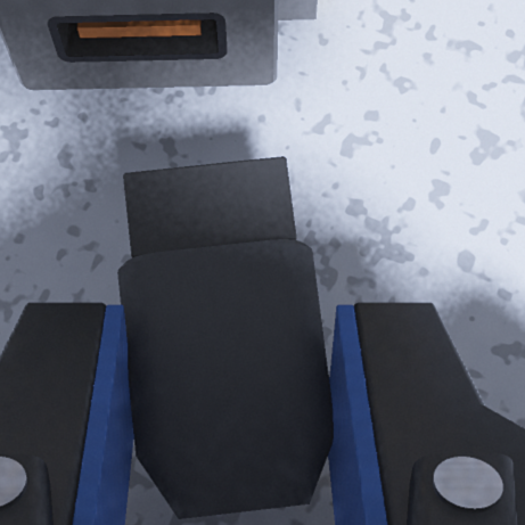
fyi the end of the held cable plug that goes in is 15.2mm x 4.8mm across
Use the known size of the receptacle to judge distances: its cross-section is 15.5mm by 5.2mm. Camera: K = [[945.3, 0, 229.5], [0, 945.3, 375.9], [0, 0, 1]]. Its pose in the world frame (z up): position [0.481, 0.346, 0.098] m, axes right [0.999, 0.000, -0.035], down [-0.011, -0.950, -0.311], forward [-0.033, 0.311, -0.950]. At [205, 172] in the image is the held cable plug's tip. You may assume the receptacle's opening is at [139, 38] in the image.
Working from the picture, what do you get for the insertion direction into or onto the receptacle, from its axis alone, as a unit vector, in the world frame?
[0.00, 1.00, 0.00]
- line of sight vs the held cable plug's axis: 69.8°
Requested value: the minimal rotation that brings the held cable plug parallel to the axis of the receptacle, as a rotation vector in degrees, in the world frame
[-10, 0, -6]
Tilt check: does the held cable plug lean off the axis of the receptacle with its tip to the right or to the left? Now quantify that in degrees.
left, 7.2°
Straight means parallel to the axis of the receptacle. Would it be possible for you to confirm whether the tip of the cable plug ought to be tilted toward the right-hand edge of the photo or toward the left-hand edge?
It ought to be tilted toward the right-hand edge.
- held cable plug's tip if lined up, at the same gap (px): [134, 172]
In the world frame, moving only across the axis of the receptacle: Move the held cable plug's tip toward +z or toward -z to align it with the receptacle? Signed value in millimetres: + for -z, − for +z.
0
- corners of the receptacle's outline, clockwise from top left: [56, 22], [216, 18], [218, 53], [66, 56]
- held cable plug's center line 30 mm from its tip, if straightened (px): [202, 486]
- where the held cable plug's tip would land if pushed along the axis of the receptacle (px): [206, 39]
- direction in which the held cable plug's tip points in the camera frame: [-0.11, -0.98, 0.14]
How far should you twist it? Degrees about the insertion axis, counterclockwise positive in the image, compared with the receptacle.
+2.0
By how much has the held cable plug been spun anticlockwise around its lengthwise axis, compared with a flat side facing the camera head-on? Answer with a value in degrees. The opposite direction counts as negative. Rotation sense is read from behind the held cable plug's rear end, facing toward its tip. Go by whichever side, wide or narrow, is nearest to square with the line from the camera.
-1.4
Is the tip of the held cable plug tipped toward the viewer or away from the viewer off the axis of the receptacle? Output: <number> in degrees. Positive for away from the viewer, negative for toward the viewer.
-9.6
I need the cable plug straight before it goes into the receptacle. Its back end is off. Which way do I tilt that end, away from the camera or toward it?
Toward the camera.
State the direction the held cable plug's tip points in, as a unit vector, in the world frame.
[-0.11, 0.98, 0.18]
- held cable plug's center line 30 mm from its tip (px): [241, 490]
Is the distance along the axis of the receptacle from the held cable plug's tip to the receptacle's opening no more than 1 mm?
no
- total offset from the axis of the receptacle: 7 mm
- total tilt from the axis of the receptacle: 12.0°
